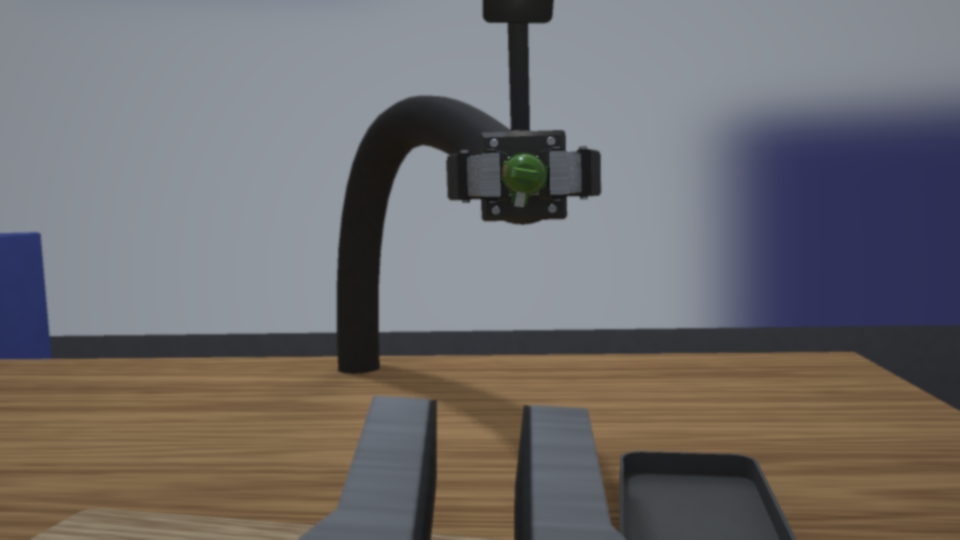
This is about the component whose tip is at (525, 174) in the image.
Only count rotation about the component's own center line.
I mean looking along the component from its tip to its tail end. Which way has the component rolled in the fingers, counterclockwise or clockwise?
clockwise
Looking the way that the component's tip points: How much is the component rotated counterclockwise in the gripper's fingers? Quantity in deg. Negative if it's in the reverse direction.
11
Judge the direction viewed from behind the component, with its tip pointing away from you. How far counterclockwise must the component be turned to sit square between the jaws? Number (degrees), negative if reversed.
-11
